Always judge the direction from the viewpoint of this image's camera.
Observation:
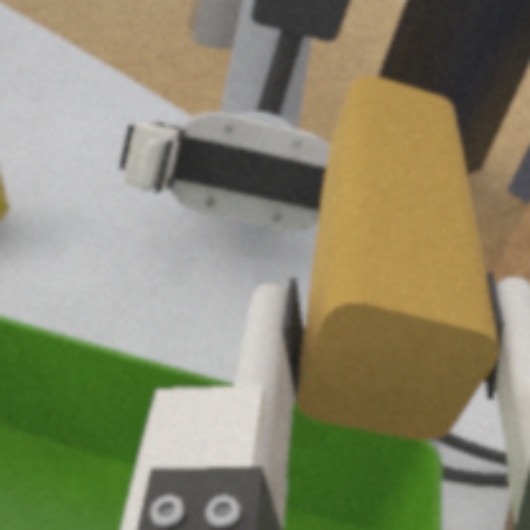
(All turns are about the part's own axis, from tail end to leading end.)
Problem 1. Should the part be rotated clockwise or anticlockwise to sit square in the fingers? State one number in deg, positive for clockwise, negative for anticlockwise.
-20

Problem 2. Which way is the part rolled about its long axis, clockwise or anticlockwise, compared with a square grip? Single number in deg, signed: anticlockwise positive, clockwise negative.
-20
